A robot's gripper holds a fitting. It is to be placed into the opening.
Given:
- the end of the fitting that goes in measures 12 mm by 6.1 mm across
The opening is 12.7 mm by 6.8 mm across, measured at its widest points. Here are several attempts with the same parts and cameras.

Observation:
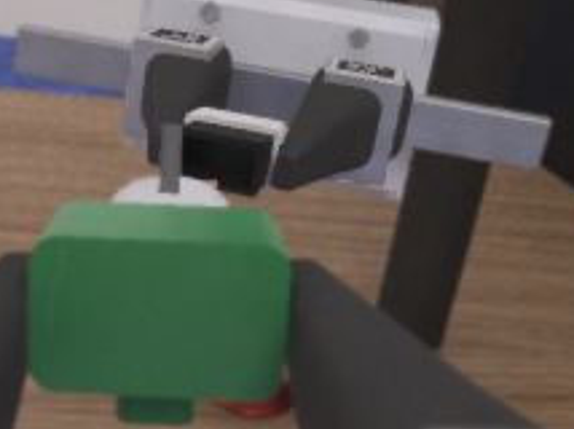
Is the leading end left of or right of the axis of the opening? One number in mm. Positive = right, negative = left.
-1.5
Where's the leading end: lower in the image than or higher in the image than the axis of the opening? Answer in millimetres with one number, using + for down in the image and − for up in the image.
1.1
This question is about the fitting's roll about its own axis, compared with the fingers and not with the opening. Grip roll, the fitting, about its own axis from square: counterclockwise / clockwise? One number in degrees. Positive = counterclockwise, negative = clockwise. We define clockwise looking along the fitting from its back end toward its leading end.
-1
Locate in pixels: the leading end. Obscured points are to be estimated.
(172, 197)
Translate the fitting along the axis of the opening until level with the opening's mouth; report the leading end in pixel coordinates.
(207, 168)
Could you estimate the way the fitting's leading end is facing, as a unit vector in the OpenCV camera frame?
[0.04, -0.23, 0.97]
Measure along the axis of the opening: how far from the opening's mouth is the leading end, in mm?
Can't tell exactly when looking along the axis: roughly 19 to 38 mm. A side view would help.

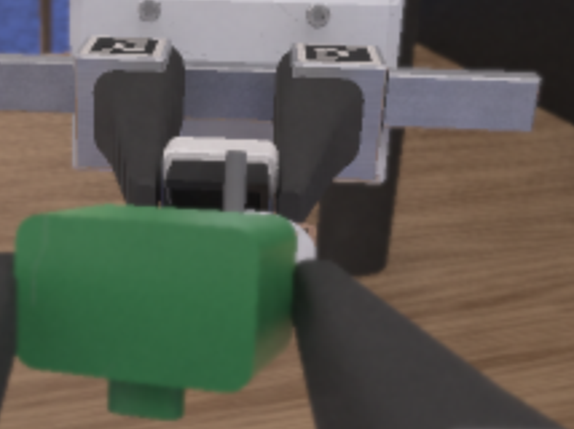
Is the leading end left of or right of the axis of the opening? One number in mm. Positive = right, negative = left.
8.7
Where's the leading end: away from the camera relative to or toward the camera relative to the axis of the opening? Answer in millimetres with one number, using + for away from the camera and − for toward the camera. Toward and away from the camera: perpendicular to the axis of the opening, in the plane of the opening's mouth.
2.2
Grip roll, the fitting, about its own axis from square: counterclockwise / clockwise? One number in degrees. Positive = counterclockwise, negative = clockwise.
-1
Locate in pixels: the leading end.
(275, 242)
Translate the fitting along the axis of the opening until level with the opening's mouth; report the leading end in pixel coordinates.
(274, 230)
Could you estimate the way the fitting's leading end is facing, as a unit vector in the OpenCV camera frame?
[0.33, -0.09, 0.94]
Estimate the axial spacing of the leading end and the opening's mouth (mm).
6.0 mm

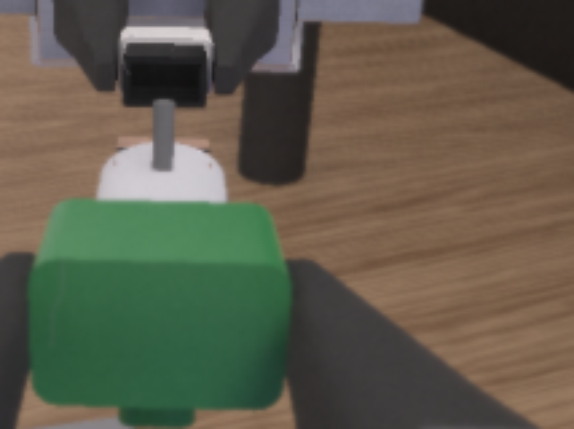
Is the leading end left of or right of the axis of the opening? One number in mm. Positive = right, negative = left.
0.0
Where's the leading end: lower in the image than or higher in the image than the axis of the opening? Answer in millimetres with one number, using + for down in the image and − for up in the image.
0.0
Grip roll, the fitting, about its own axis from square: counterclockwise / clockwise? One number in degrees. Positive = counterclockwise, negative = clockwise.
0
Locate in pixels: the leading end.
(163, 153)
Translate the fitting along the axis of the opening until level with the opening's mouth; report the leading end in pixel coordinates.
(164, 82)
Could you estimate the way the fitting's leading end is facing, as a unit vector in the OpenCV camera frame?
[0.01, -0.36, 0.93]
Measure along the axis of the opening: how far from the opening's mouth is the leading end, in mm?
Can't tell exactly when looking along the axis: roughly 35 to 55 mm. A side view would help.
